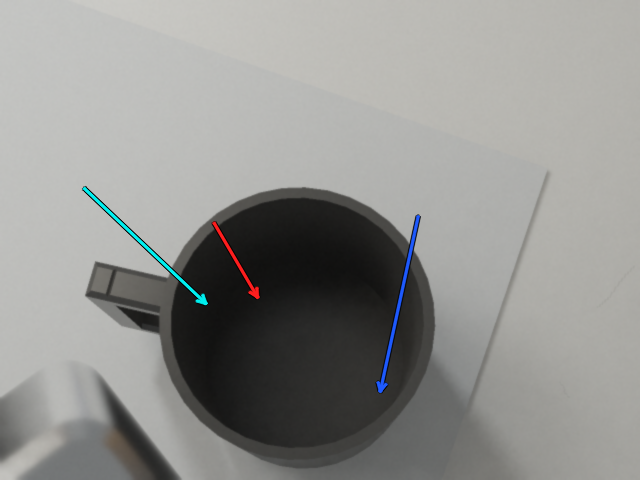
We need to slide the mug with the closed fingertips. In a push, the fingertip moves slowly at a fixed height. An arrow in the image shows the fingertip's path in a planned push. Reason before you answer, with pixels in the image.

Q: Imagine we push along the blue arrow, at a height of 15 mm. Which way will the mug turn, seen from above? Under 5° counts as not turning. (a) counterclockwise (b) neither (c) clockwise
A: Center of mass: [285, 340]
Path: [418, 216] to [380, 391]
Looking along the push, its line passes 38 mm left of the center of mass.
Pushing on the left turns it clockwise.
Answer: c
